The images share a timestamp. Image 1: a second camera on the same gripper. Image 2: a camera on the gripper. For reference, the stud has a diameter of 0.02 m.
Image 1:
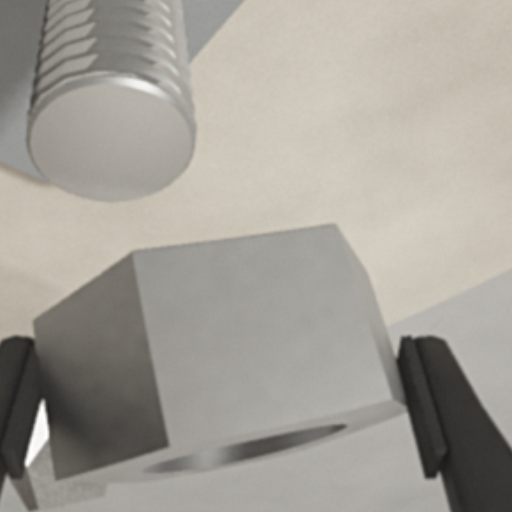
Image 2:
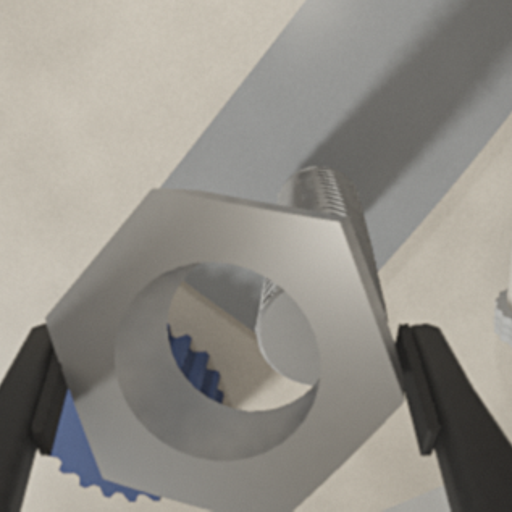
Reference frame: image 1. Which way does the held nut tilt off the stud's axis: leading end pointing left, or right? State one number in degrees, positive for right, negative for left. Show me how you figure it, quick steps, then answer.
Leading end at (208, 297)
10 mm back along its center line: (229, 386)
If it were straight, that would be at (218, 378)
The difference has a component of 12.4 px right
At about 10.16 px/mm, that's 12.4 / 10.16 = 1.2 mm
Its back end leans asin(1.2 / 10) = 7° that way, so its leading end points left
Final answer: -7
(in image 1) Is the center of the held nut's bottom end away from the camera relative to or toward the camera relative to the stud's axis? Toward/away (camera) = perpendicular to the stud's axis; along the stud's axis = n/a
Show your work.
Image 1: leading end at (208, 297), stud at (110, 147)
Image 2: leading end at (248, 331), stud at (322, 334)
Let g be the gap along the axis, d the offset away from image 1's camera, and s the offset to the right in image 1
s ≈ 9.6 mm
In image 1 it looks 15.9 mm out along the axis: 0.68 g + 0.73 d - 0.06 s = 15.9
In image 2 it looks -0.6 mm out along the axis: 0.48 g - 0.87 d - 0.08 s = -0.6
Solving: g = 15.3 mm, d = 8.3 mm
Final answer: away
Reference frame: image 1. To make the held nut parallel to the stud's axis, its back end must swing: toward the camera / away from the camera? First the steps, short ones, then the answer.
If it were straight, the held nut would be seen about 55° from end-on
It's seen about 72° from end-on
Its back end leans 72 - 55 = 17° away from the camera, so its leading end points toward the camera
Final answer: toward
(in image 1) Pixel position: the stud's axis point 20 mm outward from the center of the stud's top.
(110, 293)
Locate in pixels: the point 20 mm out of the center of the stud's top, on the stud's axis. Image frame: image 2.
(324, 413)
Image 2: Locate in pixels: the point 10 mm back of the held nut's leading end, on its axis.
(230, 349)
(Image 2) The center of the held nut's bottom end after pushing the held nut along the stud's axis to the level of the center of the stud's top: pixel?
(258, 281)
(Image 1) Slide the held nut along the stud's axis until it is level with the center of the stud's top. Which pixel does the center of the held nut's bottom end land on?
(196, 194)
